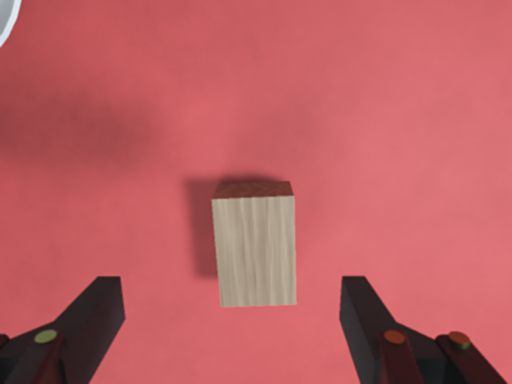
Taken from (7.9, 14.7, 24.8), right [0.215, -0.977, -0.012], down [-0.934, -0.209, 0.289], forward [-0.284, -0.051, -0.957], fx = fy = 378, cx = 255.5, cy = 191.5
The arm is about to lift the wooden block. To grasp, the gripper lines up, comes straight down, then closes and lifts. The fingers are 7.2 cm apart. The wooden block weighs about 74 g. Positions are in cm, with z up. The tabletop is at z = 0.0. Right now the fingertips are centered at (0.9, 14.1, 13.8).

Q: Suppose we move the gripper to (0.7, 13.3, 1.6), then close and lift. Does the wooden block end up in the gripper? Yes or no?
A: Yes

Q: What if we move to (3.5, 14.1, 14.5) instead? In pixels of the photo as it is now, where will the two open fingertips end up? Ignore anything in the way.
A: (125, 235) and (369, 235)
